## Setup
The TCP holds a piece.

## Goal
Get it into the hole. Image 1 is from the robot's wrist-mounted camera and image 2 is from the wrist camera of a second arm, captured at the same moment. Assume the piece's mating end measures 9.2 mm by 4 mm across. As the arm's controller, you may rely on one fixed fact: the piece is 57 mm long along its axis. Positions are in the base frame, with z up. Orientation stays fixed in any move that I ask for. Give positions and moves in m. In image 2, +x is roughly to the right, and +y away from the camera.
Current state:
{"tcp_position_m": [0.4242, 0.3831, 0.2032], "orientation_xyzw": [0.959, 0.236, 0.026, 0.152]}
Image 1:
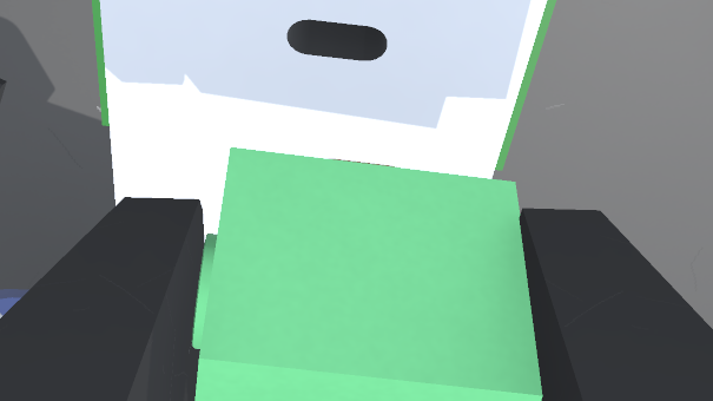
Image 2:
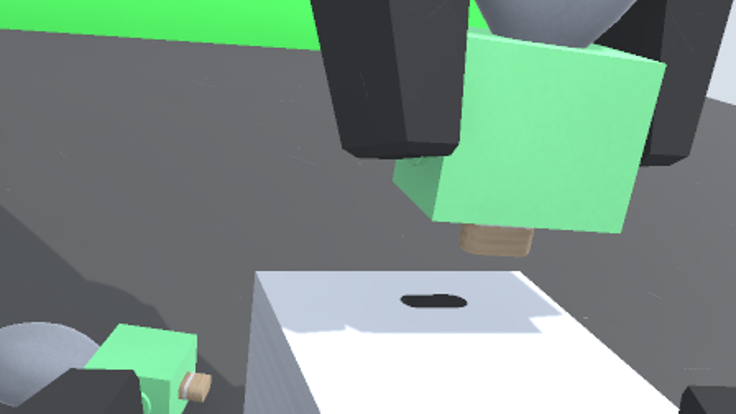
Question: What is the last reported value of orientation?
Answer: [0.959, 0.236, 0.026, 0.152]
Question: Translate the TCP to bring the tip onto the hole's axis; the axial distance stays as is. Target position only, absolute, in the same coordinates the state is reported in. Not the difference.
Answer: [0.4184, 0.3886, 0.2032]
